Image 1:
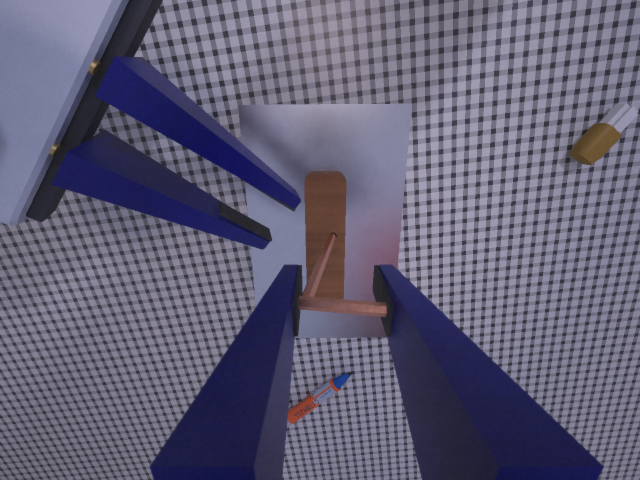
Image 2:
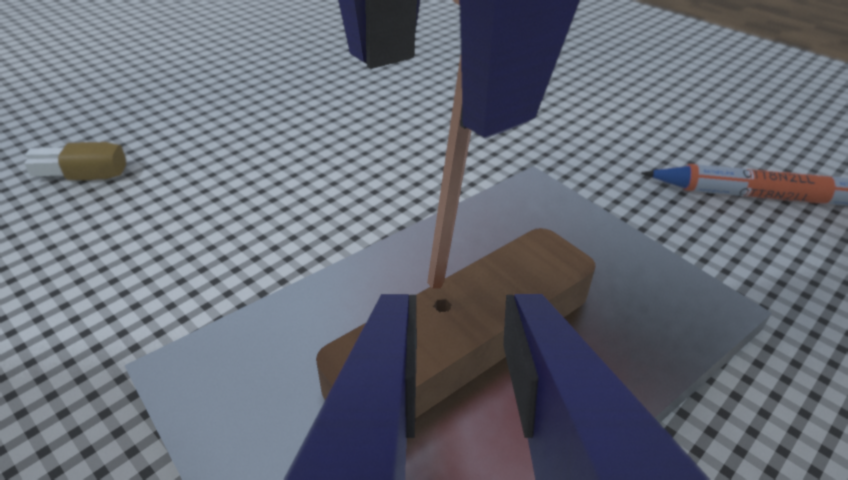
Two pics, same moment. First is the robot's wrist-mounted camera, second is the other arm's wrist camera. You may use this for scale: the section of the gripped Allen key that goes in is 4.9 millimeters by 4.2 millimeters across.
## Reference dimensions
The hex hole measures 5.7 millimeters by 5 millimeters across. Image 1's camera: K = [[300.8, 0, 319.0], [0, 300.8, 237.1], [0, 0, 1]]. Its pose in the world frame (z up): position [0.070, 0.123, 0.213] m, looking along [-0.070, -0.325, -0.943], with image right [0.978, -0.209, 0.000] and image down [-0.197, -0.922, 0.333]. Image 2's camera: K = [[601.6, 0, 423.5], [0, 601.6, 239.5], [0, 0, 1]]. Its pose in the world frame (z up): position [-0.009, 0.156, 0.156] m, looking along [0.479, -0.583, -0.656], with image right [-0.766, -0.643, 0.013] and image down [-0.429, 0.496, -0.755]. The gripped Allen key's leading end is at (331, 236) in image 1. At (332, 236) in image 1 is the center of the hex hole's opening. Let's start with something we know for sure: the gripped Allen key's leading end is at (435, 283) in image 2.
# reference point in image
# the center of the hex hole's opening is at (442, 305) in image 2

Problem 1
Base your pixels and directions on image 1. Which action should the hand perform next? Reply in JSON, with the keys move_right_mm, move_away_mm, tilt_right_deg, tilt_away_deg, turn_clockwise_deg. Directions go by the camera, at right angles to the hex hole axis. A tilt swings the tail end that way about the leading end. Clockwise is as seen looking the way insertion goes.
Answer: {"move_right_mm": 0.5, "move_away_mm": 4.1, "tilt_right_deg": 9, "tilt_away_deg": 3, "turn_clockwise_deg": 0}
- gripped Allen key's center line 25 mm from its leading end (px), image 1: (326, 250)
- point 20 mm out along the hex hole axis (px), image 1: (334, 246)
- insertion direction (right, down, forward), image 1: [0.00, -0.33, 0.94]
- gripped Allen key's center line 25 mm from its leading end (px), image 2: (445, 223)
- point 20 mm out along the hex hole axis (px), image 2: (445, 255)
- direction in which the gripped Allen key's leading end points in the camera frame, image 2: [-0.08, 0.65, 0.76]
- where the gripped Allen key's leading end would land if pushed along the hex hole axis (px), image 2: (434, 313)
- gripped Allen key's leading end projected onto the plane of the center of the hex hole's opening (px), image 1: (331, 230)

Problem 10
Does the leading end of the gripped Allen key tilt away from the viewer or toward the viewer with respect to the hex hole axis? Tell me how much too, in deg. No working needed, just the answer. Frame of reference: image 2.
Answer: 8 degrees away

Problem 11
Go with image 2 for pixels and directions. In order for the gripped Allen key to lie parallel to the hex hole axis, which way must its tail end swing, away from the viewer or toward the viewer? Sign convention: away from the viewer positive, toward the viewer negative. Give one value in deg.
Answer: 8
